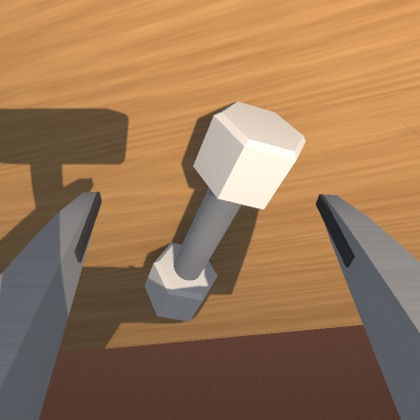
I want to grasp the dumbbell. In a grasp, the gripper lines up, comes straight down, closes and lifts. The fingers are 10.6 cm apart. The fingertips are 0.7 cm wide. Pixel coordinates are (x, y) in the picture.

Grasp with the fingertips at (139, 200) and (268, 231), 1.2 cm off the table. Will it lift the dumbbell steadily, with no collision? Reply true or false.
true
